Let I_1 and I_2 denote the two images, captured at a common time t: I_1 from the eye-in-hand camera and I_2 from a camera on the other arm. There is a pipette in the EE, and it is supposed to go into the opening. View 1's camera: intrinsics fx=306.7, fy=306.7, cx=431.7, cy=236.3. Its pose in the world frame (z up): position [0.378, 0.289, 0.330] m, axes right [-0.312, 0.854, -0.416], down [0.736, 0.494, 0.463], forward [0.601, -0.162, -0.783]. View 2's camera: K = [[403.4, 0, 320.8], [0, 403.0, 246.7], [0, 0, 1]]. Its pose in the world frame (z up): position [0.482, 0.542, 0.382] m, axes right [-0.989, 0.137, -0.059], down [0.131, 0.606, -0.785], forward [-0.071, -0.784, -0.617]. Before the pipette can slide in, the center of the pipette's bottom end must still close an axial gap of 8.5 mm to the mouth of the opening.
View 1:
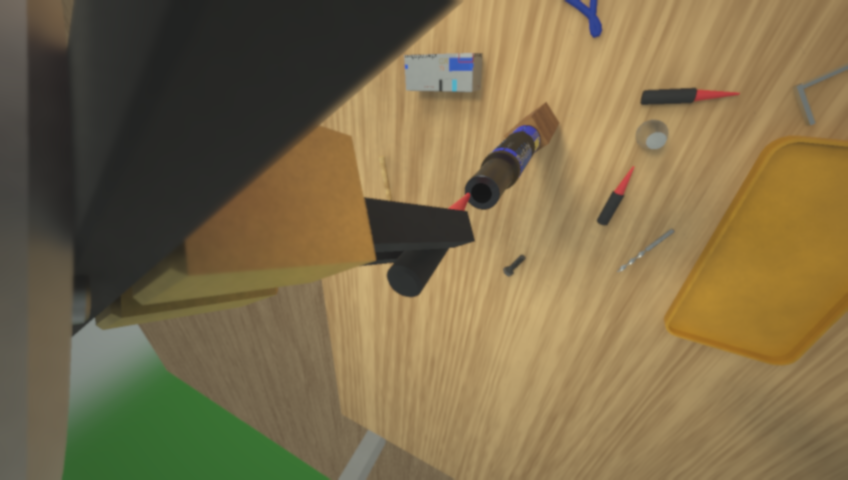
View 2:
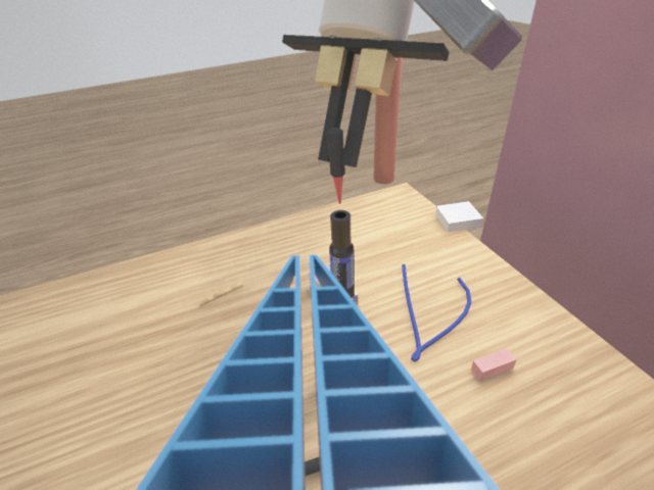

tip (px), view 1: x=468, y=195
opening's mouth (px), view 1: x=481, y=193
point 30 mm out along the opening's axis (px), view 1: x=458, y=221
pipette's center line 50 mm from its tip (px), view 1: x=420, y=260
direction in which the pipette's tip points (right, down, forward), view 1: [0.39, -0.51, 0.77]
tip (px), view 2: x=339, y=203
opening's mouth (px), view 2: x=340, y=215
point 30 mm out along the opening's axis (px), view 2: x=339, y=182
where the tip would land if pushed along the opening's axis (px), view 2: x=340, y=212
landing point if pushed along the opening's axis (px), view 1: x=474, y=188

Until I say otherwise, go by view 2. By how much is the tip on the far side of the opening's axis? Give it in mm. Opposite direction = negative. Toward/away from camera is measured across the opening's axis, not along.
4

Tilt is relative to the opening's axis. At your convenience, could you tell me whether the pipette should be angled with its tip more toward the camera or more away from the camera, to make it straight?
Toward

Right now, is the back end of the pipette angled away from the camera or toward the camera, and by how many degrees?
Toward the camera, 2.8 degrees

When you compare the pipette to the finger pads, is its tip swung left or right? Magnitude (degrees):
left, 0.1 degrees

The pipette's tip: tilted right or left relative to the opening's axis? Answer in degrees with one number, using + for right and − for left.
1.5

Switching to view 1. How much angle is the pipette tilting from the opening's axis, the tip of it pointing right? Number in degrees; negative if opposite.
-1.7
